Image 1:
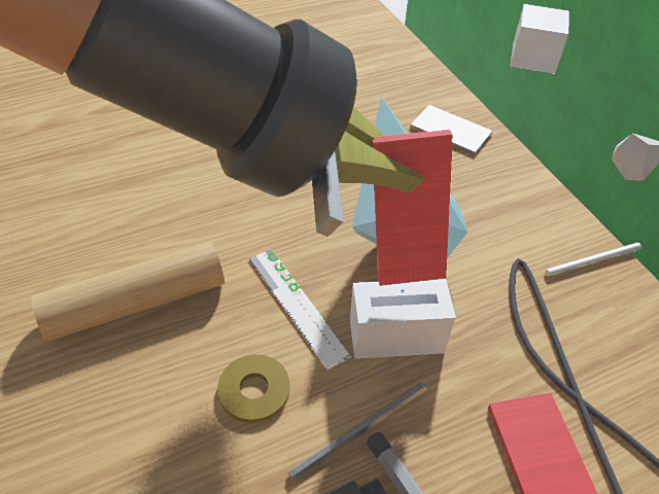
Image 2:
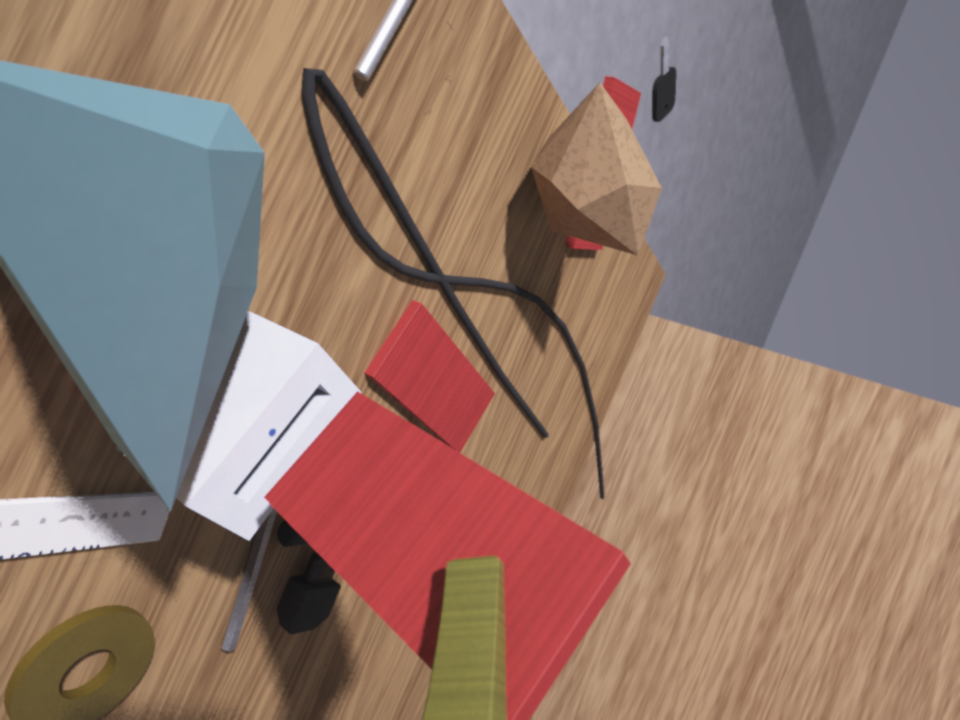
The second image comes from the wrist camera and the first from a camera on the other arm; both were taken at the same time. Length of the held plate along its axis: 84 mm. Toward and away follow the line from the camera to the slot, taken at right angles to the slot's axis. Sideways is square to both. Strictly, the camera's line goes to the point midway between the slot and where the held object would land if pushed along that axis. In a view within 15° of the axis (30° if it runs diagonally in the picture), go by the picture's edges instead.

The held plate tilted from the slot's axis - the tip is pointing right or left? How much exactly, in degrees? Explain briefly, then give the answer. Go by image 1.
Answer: Tip at [411, 279]
50 mm back along its center line: [412, 200]
If it were straight, that would be at [425, 212]
The difference has a component of 15.9 px left
At about 2.2 px/mm, that's 15.9 / 2.2 = 7.2 mm
Its rear end leans asin(7.2 / 50) = 8° that way, so its tip points right
So: Right, 8°
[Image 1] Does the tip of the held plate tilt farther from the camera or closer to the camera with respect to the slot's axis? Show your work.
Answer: Tip at [411, 279]
50 mm back along its center line: [412, 200]
If it were straight, that would be at [425, 212]
The difference has a component of 10.7 px farther from the camera
At about 1.54 px/mm, that's 10.7 / 1.54 = 6.9 mm
Its rear end leans asin(6.9 / 50) = 8° that way, so its tip points closer to the camera
So: Closer
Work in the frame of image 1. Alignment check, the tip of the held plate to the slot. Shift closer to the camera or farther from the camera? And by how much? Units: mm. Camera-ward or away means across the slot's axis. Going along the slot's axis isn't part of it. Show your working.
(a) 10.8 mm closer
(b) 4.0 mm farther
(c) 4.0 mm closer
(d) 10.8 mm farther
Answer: Image 1: tip at [411, 279], slot at [404, 300]
Image 2: tip at [317, 447], slot at [284, 442]
Let g be the gap along the axis, d the offset away from image 1's camera, and s the offset to the right in image 1
s ≈ 1.7 mm
In image 1 it looks 11.2 mm out along the axis: 0.6 g + 0.8 d = 11.2
In image 2 it looks 7.5 mm out along the axis: 0.72 g - 0.64 d + 0.28 s = 7.5
Solving: g = 13.3 mm, d = 4.0 mm
So: c
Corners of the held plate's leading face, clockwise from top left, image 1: [378, 279], [444, 272], [446, 279], [379, 286]
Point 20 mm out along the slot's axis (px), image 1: [408, 276]
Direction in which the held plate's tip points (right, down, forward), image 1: [0.07, 0.77, 0.63]
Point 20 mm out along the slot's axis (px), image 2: [334, 473]
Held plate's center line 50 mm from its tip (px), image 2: [439, 543]
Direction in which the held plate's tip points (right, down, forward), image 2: [-0.67, -0.29, 0.69]
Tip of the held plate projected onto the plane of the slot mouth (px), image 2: [284, 427]
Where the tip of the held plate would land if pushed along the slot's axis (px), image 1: [408, 294]
